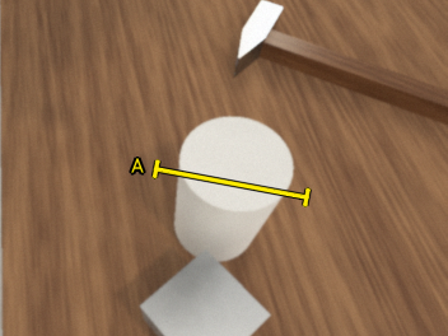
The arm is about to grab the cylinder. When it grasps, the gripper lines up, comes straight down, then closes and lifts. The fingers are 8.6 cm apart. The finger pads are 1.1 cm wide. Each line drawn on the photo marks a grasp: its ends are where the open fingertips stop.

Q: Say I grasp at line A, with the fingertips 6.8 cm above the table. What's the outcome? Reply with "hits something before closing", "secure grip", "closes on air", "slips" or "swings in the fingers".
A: secure grip
